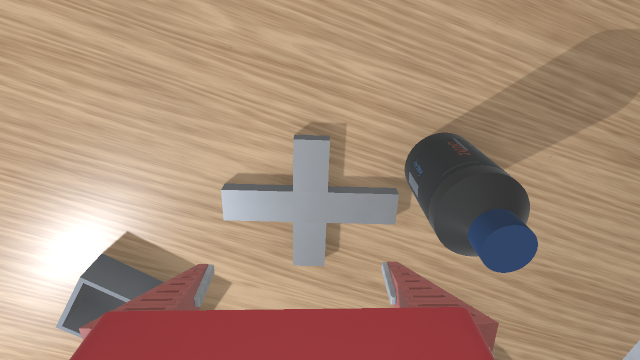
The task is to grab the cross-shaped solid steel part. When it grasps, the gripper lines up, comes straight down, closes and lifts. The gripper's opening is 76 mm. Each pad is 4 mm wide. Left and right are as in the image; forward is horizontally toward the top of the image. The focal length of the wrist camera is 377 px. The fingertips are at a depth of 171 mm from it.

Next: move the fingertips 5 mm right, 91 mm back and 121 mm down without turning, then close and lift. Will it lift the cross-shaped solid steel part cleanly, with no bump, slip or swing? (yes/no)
no

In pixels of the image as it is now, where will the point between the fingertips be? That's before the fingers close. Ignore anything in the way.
(313, 269)
